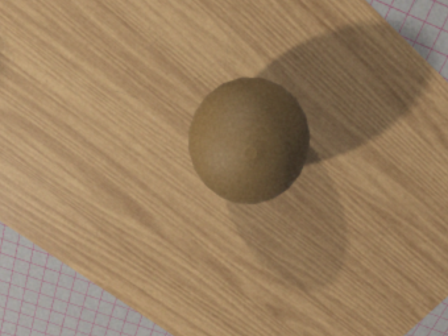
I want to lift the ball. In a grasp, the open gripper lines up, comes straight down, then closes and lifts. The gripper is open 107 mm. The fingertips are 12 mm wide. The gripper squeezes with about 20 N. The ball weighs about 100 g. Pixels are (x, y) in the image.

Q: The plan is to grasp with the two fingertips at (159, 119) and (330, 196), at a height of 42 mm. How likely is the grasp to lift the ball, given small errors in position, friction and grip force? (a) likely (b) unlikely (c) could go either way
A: a
